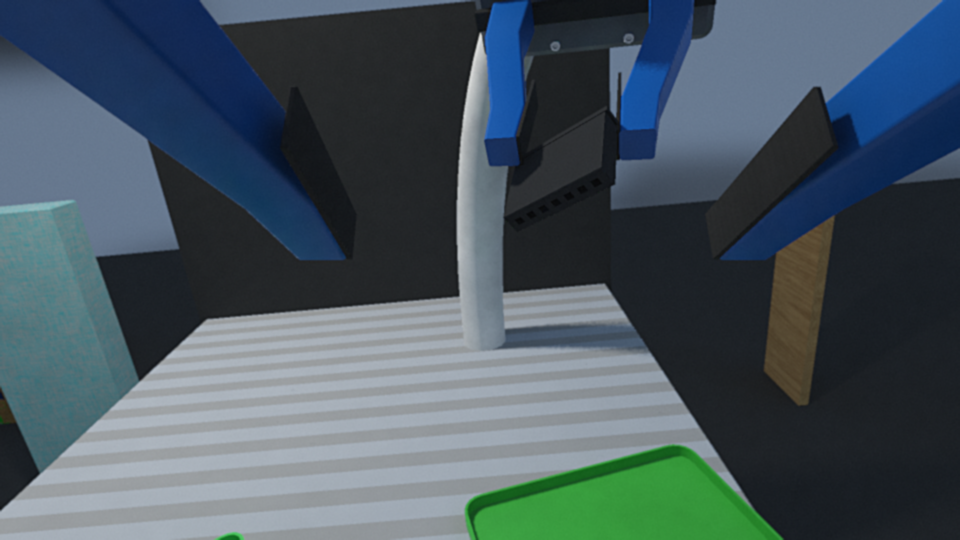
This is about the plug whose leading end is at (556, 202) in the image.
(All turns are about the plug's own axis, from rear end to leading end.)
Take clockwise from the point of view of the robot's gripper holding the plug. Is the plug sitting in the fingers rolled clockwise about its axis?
Yes

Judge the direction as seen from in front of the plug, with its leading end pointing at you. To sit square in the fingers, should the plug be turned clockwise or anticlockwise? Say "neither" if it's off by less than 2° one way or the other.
Clockwise

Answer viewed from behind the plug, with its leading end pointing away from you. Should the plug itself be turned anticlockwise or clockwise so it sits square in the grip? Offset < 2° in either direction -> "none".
Anticlockwise

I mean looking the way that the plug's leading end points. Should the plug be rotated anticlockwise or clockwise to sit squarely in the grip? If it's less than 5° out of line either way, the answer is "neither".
Anticlockwise
